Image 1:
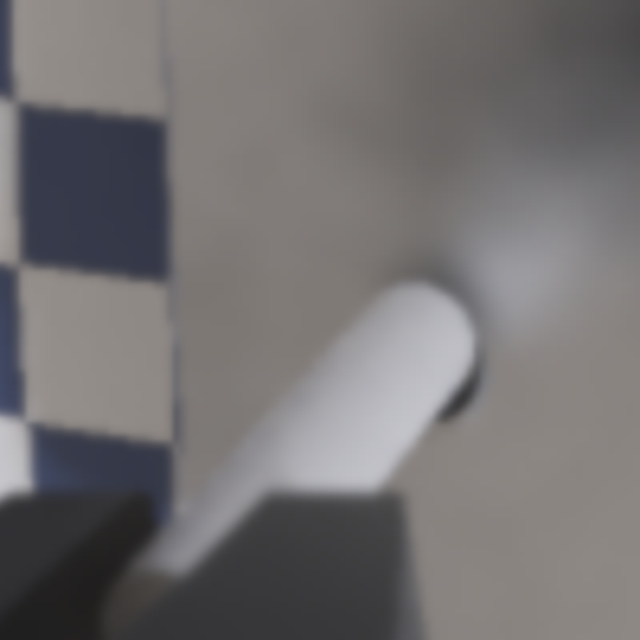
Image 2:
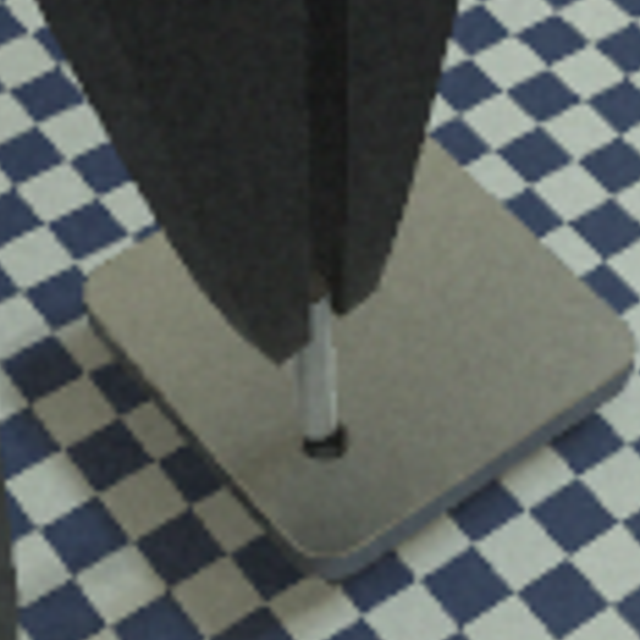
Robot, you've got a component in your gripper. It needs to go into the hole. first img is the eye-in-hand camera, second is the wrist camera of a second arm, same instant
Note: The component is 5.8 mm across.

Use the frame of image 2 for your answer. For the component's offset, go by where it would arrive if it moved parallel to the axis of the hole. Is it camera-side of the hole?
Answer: No.
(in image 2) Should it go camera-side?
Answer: Yes.
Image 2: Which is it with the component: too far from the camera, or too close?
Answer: Too far from the camera, 2.2 mm.
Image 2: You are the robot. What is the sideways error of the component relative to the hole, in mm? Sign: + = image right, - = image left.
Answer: -0.9 mm
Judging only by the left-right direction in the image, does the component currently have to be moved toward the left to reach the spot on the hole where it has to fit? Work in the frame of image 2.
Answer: No
